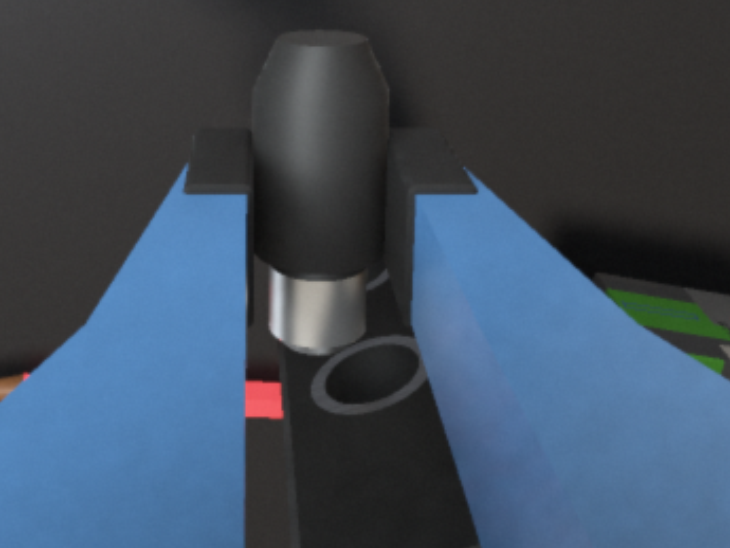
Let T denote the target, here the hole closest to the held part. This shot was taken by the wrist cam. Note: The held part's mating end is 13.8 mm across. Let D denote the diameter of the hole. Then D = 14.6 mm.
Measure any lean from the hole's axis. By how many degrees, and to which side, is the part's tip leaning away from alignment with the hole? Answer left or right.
20 degrees, left
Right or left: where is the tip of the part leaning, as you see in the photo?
left
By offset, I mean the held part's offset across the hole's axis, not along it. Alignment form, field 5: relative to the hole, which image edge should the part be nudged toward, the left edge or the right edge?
Right edge
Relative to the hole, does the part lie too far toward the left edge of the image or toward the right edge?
It lies too far toward the left edge.
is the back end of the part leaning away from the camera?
yes
